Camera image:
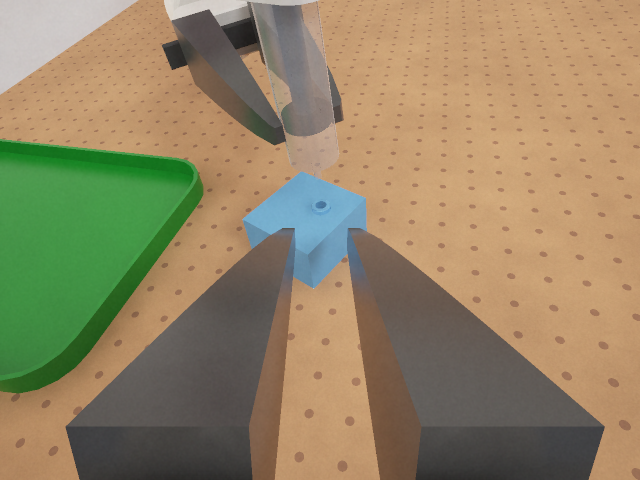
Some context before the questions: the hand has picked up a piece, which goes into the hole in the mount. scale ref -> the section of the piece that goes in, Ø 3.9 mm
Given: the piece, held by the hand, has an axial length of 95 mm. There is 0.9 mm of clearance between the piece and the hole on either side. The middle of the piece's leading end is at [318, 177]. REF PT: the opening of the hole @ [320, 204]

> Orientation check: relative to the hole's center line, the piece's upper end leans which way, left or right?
Left
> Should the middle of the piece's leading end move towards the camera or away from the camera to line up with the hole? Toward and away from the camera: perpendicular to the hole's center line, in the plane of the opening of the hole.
Away
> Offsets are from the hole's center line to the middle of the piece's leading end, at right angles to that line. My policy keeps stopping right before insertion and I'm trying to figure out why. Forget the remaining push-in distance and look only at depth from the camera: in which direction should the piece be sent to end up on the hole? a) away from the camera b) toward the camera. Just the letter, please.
a
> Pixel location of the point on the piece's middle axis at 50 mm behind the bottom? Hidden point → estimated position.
[297, 72]
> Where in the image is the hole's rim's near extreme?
[321, 208]
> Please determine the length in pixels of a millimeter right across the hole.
2.0
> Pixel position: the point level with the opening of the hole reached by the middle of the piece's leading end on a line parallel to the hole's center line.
[321, 206]
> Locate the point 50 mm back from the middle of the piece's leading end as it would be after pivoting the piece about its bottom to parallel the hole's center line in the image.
[304, 71]
